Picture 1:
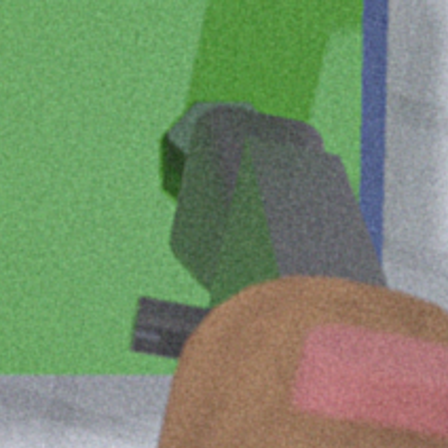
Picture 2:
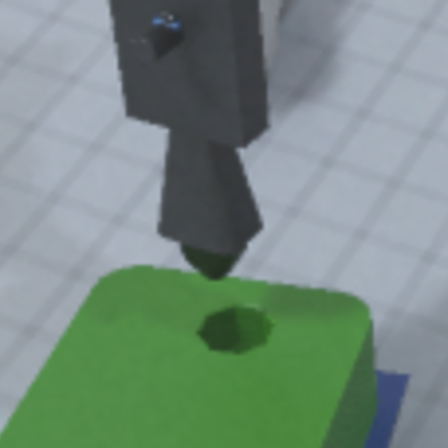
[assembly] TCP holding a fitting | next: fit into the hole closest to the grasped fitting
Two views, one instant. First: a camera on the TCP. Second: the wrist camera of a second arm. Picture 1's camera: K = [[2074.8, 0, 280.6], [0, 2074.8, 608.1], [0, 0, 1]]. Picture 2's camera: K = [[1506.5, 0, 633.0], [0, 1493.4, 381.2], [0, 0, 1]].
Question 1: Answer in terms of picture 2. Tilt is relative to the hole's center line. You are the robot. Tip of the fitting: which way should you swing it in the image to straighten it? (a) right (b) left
a
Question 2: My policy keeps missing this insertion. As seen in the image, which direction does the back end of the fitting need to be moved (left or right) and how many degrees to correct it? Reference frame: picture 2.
Left, 2 degrees
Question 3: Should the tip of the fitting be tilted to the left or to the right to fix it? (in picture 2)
The tip should be tilted to the right.
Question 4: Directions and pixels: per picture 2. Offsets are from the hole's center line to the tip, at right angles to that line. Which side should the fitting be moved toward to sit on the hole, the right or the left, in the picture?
right
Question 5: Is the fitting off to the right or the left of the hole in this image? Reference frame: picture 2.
The left
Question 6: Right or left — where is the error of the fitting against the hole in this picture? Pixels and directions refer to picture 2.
Left
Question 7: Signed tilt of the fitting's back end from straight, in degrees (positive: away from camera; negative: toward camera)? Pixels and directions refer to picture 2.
+4°
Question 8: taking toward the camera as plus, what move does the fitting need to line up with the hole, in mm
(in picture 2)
+2.4 mm
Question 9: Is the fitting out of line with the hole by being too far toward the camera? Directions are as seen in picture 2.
No
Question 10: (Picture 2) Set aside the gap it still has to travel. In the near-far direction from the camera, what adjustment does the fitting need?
Move it nearer the camera.
